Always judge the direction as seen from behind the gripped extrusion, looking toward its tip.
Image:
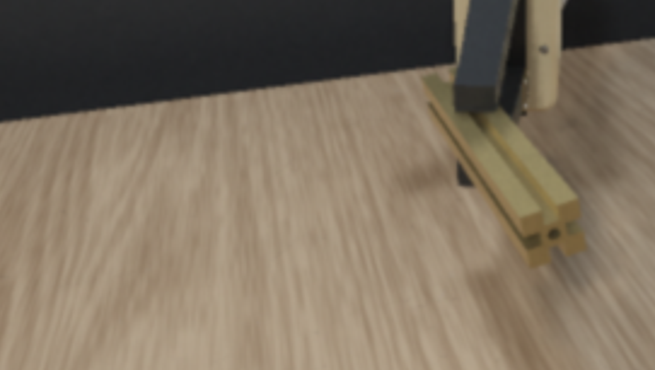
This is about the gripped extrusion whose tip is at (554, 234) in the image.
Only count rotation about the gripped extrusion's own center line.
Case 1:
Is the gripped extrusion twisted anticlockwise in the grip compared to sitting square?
no

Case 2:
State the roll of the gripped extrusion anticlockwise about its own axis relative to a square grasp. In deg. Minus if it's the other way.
-8.0
